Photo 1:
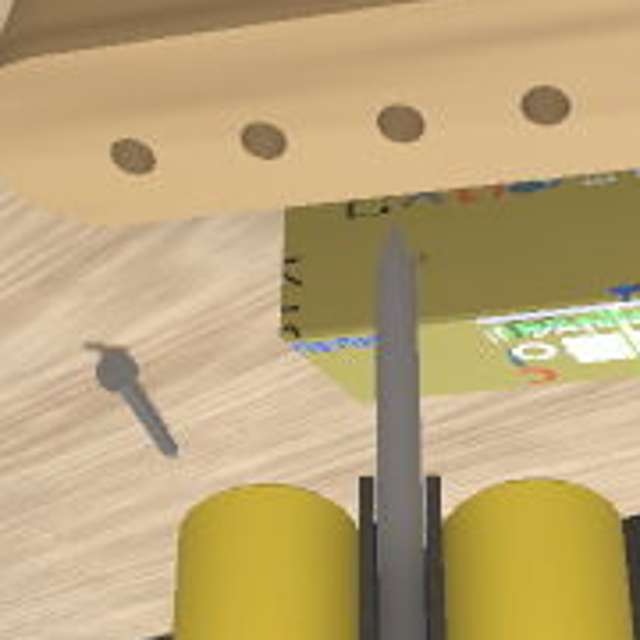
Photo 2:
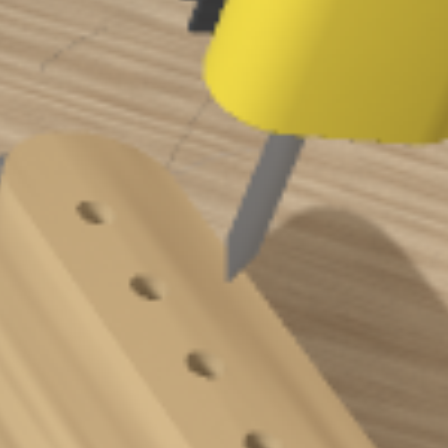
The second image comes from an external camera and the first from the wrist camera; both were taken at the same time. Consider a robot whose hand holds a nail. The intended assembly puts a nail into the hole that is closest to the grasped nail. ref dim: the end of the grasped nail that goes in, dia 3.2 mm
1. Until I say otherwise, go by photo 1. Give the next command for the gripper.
Swing the nail's back end 9° left, pivoting on its leading end. Move the nail 1.1 mm left and 0.7 mm toward the camera. Then push it straight in.
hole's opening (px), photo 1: (401, 124)
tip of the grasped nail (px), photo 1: (394, 226)
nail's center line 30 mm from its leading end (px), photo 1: (400, 542)
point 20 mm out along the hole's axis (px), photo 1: (363, 308)
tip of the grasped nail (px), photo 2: (227, 281)
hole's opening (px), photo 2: (205, 364)
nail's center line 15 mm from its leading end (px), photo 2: (275, 165)
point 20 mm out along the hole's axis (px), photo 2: (260, 192)
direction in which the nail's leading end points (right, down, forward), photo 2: [-0.28, 0.67, 0.69]
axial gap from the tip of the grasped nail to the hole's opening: 10.5 mm
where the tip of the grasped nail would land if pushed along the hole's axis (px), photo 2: (199, 370)
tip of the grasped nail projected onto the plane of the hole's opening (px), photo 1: (413, 133)
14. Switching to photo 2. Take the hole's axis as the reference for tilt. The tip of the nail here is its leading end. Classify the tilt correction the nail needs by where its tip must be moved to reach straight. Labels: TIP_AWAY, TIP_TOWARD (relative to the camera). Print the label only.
TIP_TOWARD
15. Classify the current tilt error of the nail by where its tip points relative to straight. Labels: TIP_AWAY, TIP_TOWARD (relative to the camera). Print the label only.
TIP_AWAY
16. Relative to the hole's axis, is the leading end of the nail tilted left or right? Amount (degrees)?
left, 3°
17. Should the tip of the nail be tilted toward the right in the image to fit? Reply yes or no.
yes
